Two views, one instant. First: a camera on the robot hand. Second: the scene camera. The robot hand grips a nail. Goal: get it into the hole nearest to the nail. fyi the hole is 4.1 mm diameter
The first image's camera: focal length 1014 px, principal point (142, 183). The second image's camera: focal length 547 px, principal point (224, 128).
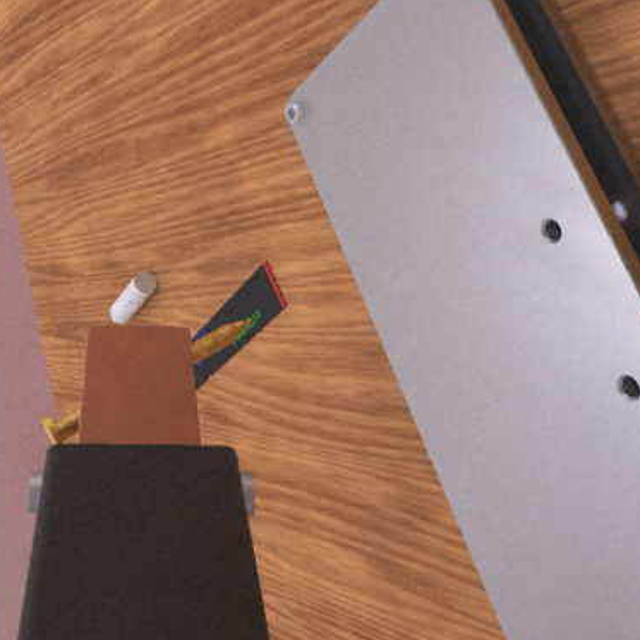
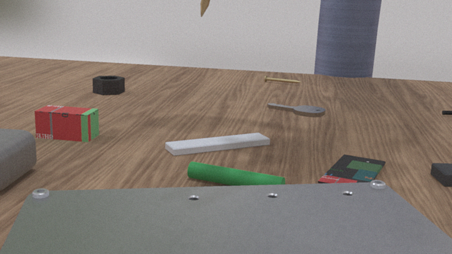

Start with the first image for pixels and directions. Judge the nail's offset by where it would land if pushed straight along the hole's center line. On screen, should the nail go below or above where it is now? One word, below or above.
above
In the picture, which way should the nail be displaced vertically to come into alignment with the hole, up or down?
Up
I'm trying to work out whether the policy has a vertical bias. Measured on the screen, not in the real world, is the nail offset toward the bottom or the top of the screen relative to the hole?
Bottom
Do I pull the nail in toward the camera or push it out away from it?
Push it out away from the camera, 0.9 mm.
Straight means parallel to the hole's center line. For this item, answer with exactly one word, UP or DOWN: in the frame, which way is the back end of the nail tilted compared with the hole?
DOWN
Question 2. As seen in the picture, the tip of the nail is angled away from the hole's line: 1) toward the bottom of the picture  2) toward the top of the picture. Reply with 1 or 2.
2
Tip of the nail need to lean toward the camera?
No
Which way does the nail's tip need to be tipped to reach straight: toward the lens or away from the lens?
Away from the lens, by 11°.
